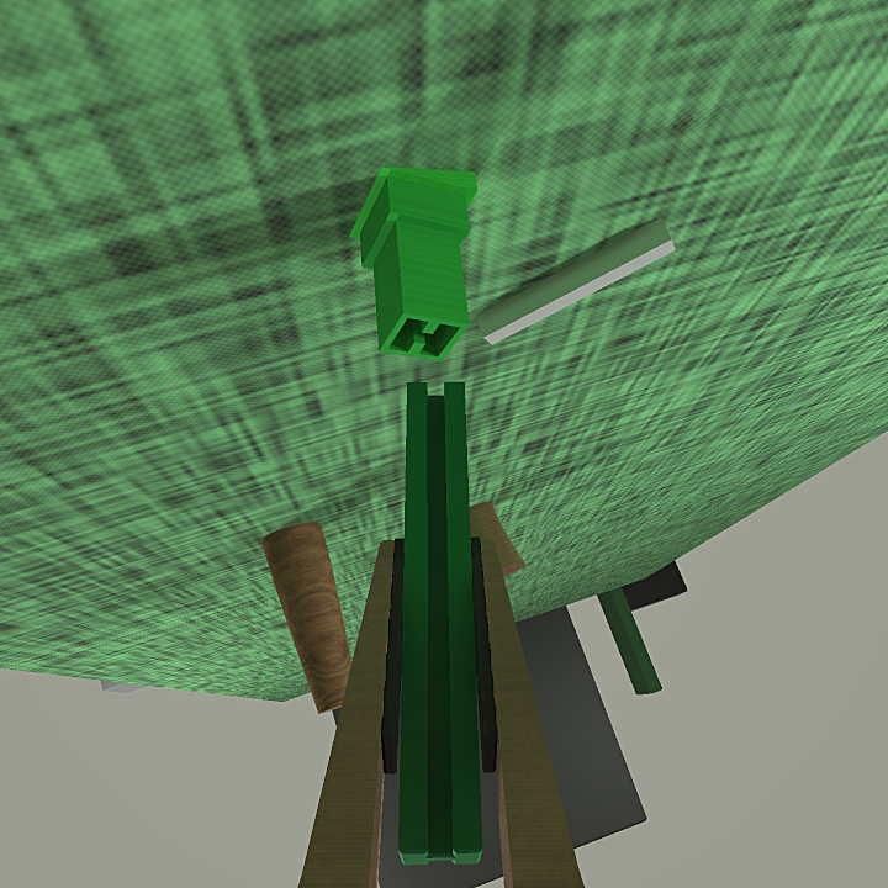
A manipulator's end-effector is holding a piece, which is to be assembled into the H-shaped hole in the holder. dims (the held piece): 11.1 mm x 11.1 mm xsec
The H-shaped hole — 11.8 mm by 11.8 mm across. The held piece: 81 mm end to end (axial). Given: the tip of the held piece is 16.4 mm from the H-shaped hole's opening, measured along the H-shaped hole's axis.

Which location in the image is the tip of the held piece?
[436, 398]
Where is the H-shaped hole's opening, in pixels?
[423, 338]
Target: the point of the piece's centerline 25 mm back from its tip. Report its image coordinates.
[437, 506]
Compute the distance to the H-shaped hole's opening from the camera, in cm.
16.2 cm
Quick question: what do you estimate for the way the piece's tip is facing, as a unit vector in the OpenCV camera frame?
[-0.01, -0.81, 0.58]
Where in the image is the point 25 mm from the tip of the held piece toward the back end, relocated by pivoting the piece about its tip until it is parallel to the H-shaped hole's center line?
[447, 517]
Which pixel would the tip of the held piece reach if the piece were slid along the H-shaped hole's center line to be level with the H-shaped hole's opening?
[429, 329]
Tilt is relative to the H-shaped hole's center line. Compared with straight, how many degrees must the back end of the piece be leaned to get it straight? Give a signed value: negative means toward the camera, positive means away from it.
+11°
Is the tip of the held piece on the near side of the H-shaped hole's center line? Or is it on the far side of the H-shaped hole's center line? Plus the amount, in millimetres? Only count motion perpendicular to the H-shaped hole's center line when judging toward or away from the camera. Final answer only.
2.9 mm to the near side
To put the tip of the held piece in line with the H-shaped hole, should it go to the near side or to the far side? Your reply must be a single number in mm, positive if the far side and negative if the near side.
+2.9
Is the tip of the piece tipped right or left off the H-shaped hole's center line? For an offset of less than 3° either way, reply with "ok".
right
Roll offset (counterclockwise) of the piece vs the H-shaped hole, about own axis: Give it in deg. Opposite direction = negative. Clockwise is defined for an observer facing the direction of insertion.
+23
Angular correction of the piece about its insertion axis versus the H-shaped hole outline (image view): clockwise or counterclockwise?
clockwise
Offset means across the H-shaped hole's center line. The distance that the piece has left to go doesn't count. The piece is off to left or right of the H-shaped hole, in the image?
Right
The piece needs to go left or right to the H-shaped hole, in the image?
Left
